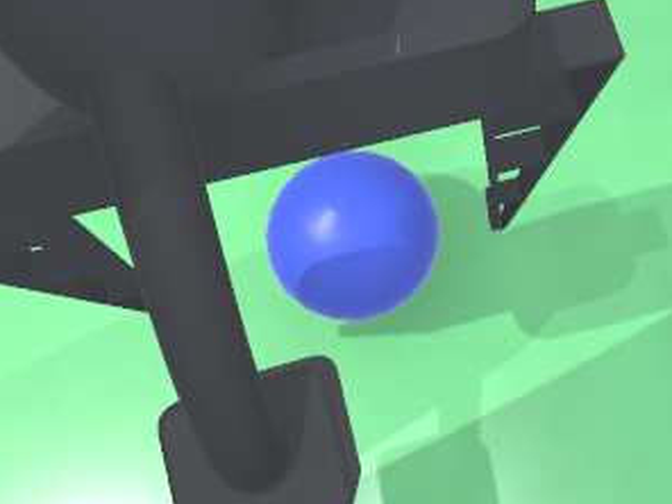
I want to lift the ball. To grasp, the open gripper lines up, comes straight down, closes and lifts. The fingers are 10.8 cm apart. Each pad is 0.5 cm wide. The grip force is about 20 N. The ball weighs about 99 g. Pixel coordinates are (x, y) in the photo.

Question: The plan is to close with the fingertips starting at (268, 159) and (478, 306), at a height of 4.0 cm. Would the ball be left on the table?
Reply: No.
